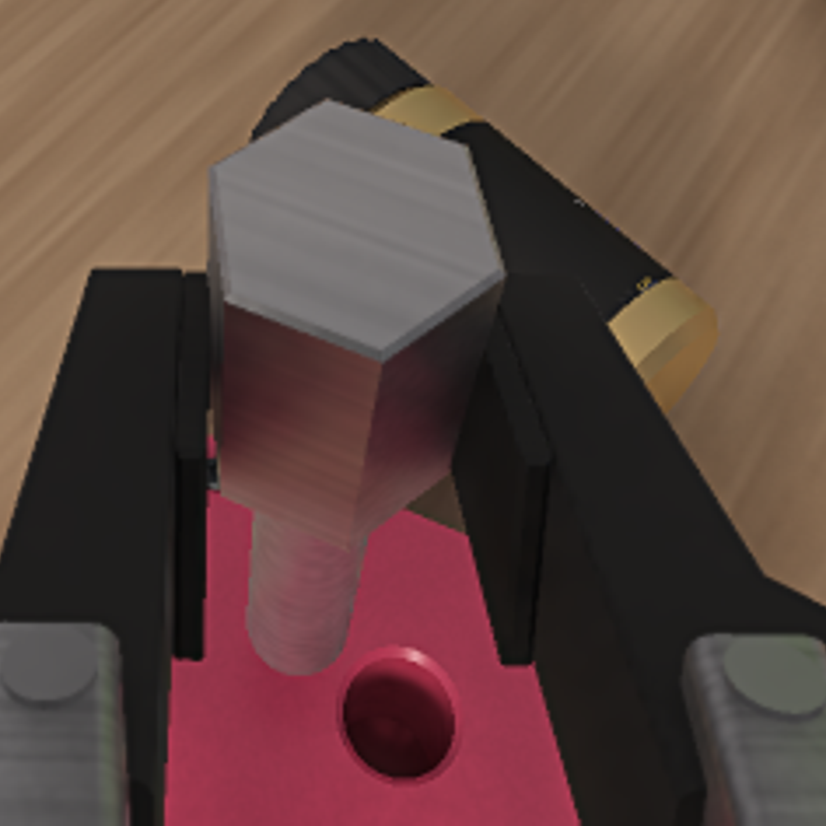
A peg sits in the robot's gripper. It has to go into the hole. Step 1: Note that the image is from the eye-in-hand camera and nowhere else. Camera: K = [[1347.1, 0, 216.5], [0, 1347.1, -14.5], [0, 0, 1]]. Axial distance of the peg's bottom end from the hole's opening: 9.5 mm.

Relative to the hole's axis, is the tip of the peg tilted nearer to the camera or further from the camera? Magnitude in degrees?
0°
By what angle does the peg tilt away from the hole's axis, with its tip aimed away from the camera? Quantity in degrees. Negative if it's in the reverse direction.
0
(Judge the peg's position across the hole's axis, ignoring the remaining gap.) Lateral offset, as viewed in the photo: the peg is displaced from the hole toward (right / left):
Left
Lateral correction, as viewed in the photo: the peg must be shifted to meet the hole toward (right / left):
Right
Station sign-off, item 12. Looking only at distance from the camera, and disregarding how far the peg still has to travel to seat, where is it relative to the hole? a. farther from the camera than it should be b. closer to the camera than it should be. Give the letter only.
a
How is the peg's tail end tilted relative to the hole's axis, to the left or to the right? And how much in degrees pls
0°
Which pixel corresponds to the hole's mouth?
[399, 714]
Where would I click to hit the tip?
[297, 621]
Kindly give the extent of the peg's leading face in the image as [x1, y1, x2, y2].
[246, 570, 348, 676]
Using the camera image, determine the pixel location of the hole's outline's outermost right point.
[454, 733]
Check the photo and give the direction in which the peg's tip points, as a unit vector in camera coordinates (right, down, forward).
[-0.01, 0.70, 0.71]
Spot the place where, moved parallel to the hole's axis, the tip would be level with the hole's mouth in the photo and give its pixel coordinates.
[293, 652]
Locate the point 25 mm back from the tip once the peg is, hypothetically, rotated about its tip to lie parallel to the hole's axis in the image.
[311, 525]
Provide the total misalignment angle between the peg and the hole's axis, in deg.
0
